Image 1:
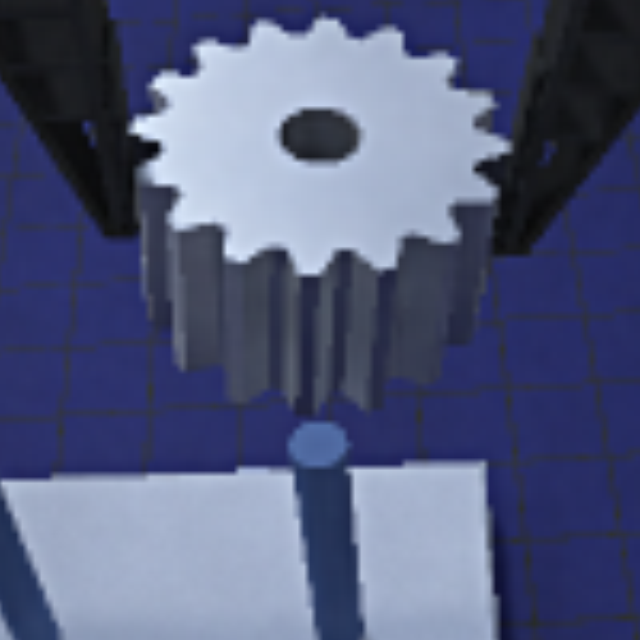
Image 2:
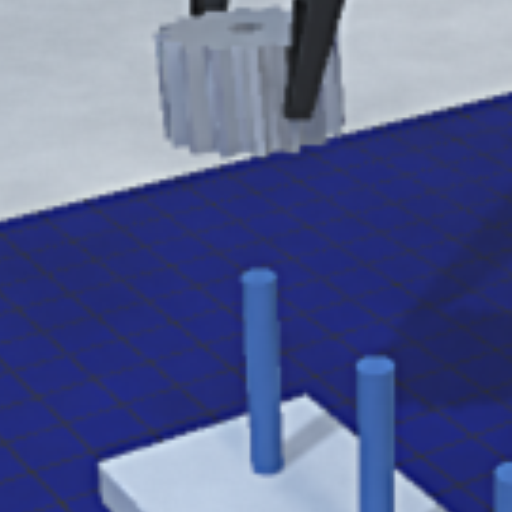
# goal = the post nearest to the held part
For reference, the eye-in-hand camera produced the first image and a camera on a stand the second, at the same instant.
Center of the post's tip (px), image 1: (318, 444)
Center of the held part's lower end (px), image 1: (313, 280)
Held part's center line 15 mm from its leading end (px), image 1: (317, 191)
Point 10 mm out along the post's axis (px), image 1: (313, 400)
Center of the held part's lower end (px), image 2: (255, 130)
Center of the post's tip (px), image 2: (258, 276)
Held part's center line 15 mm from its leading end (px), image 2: (249, 65)
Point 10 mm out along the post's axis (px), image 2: (256, 238)
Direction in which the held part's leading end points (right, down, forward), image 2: [0.03, 0.91, 0.41]
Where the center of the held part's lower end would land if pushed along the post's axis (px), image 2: (261, 271)
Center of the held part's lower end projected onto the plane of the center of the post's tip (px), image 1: (332, 454)
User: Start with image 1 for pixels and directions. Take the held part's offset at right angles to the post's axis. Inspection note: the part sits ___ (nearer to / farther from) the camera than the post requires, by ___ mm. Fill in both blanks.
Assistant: Nearer to, 2.1 mm
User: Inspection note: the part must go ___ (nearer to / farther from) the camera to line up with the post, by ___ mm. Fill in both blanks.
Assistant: Farther from, 2.1 mm
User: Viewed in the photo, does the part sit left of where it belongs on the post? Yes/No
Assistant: No
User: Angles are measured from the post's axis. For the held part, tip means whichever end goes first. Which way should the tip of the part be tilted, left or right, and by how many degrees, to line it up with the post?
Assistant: Right, 6 degrees
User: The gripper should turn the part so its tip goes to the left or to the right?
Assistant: So the tip goes to the right.
